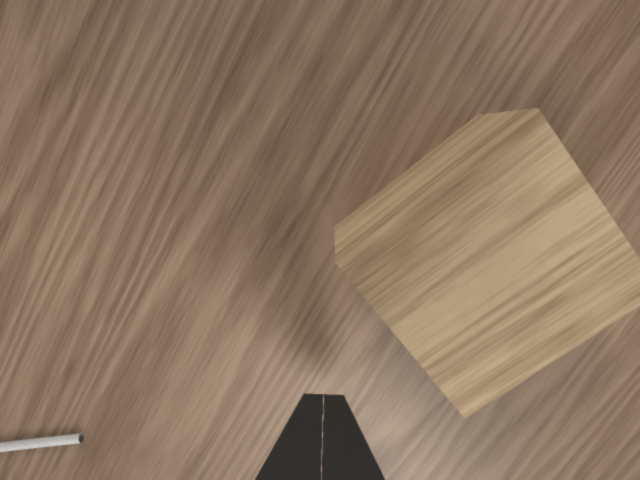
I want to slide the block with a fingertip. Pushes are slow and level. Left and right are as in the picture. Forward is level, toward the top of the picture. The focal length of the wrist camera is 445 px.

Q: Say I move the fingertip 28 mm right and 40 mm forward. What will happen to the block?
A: It slides along with almost no turn.

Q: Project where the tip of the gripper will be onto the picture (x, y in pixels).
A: [425, 288]
